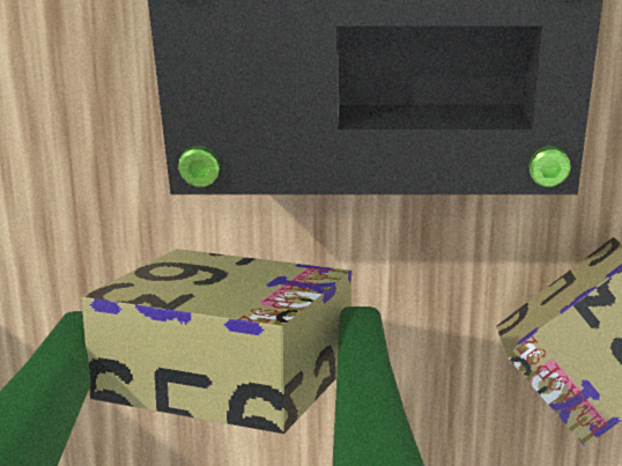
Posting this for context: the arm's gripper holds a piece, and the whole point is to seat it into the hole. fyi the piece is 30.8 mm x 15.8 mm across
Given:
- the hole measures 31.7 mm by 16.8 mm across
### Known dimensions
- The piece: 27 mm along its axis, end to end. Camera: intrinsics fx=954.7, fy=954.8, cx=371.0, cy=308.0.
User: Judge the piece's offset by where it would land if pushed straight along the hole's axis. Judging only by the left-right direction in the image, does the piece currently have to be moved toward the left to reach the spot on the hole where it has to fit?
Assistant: No
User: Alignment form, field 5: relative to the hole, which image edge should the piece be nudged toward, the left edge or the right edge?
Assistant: Right edge
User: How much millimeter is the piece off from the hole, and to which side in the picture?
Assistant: 27.0 mm to the left
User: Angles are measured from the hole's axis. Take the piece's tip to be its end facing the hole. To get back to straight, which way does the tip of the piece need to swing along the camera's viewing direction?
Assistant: Toward the camera
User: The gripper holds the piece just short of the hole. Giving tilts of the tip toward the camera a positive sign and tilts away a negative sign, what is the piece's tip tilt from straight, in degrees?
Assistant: -12°
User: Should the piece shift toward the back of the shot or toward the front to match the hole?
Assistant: Toward the front
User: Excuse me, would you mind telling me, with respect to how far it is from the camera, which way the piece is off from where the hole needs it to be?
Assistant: Too far from the camera
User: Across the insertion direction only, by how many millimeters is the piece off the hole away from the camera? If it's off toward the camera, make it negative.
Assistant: +34.1 mm
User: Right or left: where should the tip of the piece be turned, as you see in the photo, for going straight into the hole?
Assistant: left
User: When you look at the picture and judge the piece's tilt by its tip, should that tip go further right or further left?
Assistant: The tip should go further left.
